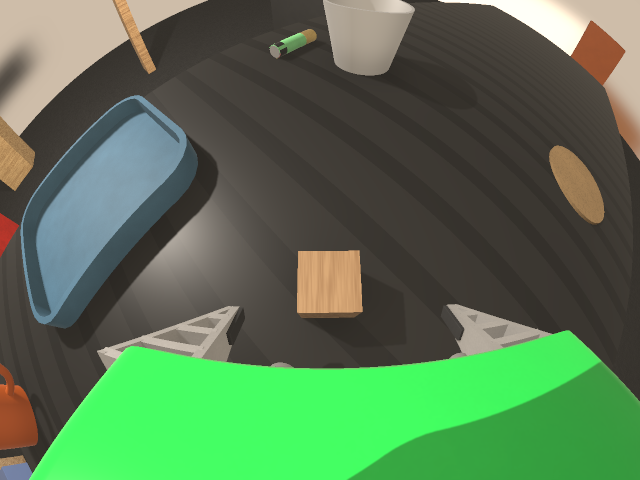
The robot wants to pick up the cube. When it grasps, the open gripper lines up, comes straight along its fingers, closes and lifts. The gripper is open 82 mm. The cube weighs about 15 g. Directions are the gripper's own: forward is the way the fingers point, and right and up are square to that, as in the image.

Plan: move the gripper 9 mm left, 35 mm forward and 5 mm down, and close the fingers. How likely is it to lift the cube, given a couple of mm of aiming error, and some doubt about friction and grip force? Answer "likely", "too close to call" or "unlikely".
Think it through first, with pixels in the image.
Open fingertips: (246, 283) and (399, 284)
Their height above the table: 11 mm
Way in: clear.
The fingers overlap it by 24 mm from their tips.
Width at the pads: 28 mm
Once gripped, the pads press on it head-on.
Weight: about 15 g
Center of mass: (328, 287)
The pads can hold that.
Answer: likely

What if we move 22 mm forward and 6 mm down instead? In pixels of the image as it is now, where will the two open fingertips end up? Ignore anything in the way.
(258, 297) and (422, 297)

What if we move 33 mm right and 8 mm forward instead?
(325, 305) and (491, 296)

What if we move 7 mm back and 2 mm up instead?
(238, 319) and (449, 316)

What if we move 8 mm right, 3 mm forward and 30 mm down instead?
(272, 362) and (439, 356)
